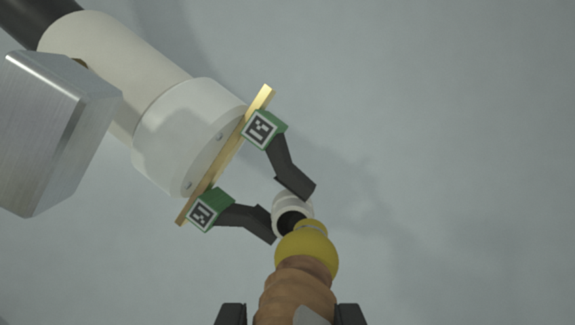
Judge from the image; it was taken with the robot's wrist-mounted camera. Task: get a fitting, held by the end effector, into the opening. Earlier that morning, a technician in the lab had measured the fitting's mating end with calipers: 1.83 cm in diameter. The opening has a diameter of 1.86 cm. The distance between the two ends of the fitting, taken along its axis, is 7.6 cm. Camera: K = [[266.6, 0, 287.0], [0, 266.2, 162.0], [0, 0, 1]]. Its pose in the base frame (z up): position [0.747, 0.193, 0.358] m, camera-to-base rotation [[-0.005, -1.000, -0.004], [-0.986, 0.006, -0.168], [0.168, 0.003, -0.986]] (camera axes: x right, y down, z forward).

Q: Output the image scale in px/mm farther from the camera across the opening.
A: 1.6
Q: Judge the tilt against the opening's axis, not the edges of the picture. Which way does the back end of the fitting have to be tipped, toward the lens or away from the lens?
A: Toward the lens
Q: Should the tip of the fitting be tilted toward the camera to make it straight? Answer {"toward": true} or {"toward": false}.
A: {"toward": false}
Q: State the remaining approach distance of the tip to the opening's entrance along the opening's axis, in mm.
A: 8.3 mm
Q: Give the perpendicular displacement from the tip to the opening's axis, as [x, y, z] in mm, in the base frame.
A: [-0.3, 9.2, -1.8]
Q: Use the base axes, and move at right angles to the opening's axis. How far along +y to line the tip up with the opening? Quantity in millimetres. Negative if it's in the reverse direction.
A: +9.2
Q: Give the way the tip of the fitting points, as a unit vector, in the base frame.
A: [0.35, -0.33, -0.88]
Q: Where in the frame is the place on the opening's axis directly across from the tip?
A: (293, 232)
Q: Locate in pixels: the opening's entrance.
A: (292, 225)
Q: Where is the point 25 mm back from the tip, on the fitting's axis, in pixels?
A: (305, 265)
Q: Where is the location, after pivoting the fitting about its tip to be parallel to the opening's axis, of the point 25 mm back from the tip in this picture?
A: (314, 262)
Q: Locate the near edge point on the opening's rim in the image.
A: (291, 210)
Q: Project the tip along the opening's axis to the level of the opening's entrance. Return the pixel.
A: (309, 224)
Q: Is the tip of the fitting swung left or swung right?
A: It's swung right.
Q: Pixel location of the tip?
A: (310, 232)
